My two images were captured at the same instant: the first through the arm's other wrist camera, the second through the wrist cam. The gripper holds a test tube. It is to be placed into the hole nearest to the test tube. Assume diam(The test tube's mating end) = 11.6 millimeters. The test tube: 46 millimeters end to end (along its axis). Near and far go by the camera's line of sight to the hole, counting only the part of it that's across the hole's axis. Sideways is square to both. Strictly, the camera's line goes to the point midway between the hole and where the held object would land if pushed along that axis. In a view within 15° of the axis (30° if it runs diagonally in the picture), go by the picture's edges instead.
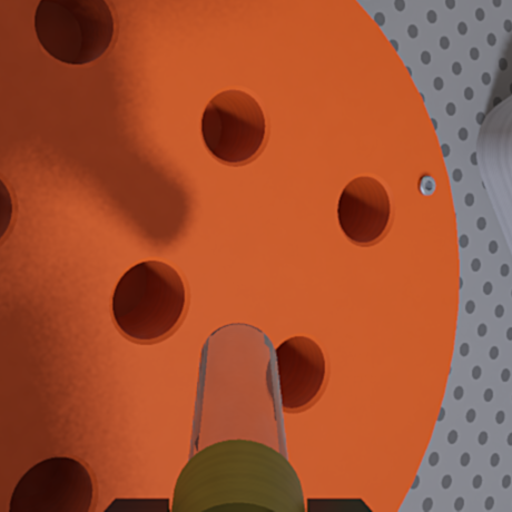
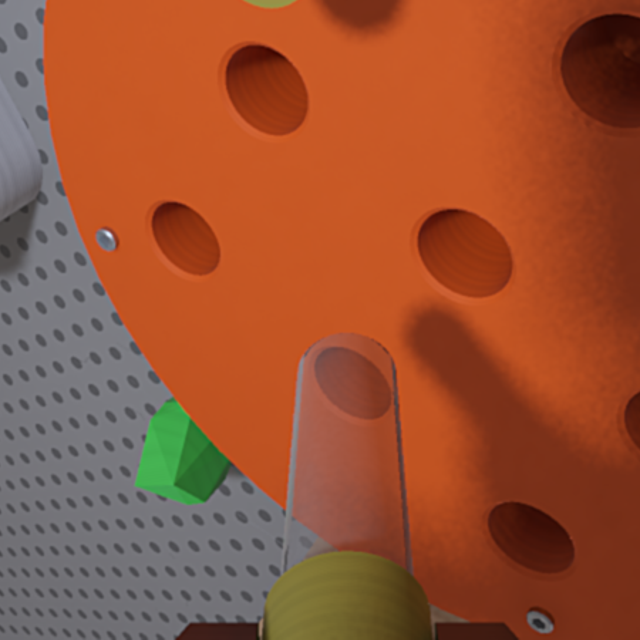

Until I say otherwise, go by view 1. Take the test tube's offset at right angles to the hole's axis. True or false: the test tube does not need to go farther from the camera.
True
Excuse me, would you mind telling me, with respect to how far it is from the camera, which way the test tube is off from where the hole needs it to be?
Too far from the camera
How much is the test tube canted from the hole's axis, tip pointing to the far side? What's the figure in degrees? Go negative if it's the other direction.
22
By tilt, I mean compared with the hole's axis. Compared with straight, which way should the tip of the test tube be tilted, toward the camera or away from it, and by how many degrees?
Toward the camera, 22°
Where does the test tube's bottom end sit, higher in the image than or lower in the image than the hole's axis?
Lower
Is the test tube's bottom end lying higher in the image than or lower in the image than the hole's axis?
Lower
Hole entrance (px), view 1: (151, 300)
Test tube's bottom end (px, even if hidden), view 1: (238, 357)
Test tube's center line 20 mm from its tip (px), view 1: (238, 425)
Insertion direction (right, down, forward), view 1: [-0.48, 0.04, 0.87]
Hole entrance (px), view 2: (461, 257)
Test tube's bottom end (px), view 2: (347, 371)
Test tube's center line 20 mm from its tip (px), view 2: (347, 488)
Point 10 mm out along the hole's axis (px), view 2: (432, 295)
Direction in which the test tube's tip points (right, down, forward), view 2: [0.00, -0.34, 0.94]
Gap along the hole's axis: 31.2 mm
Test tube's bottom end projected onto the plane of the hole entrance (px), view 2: (453, 236)
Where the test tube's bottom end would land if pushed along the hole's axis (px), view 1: (157, 316)
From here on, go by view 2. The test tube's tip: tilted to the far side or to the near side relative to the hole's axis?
Far side
